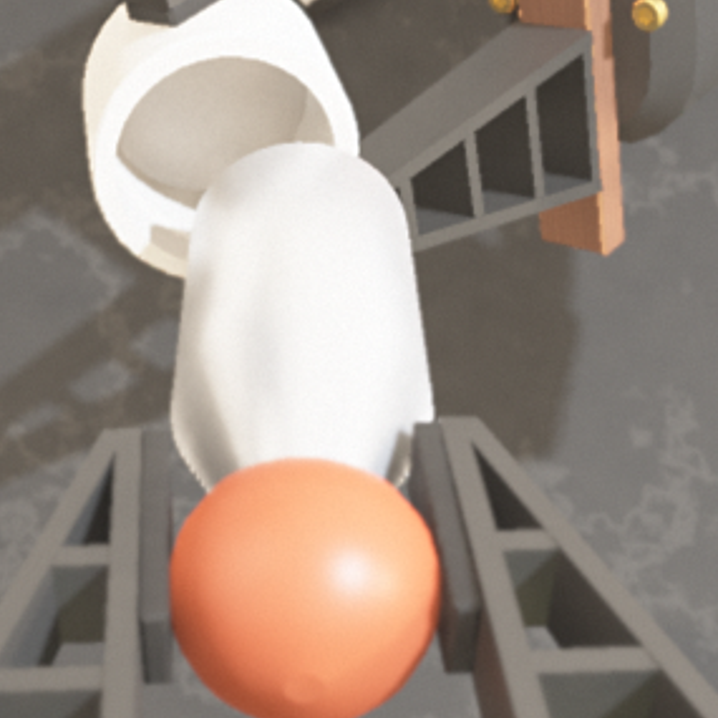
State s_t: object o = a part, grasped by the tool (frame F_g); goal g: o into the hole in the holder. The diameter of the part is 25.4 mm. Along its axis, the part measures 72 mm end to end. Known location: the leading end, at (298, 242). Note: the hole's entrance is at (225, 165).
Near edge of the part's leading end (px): (271, 149)
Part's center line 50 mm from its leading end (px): (301, 509)
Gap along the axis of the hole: 4 mm
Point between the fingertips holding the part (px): (289, 457)
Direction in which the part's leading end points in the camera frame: [0.05, -0.62, 0.78]
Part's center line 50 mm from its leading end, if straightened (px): (387, 504)
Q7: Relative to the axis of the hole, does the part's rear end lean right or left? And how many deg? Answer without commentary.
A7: Left, 8.5°
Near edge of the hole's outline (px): (192, 62)
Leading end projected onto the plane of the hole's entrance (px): (293, 227)
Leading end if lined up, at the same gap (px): (229, 180)
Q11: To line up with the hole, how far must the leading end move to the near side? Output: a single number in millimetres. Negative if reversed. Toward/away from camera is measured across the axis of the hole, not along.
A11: 10
